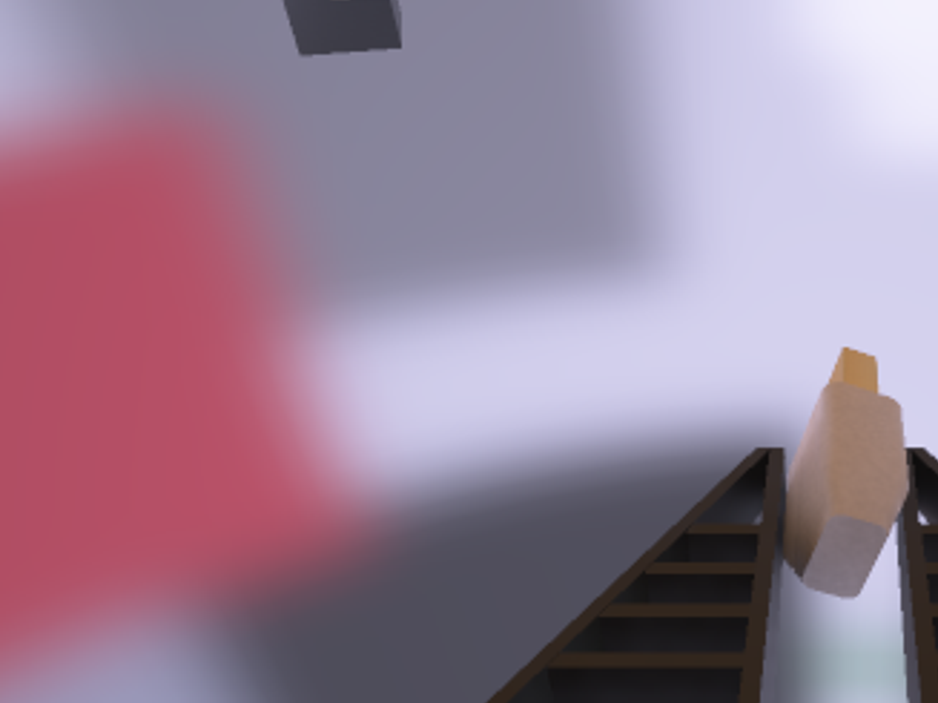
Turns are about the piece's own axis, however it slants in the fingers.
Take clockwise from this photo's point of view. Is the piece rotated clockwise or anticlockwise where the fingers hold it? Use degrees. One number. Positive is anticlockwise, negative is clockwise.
-20
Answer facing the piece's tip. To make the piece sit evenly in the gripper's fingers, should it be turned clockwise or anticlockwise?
Clockwise
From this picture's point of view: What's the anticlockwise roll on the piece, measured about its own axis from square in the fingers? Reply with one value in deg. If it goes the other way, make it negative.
-20
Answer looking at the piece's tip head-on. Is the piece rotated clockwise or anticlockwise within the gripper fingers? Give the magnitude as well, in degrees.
Anticlockwise, 20°
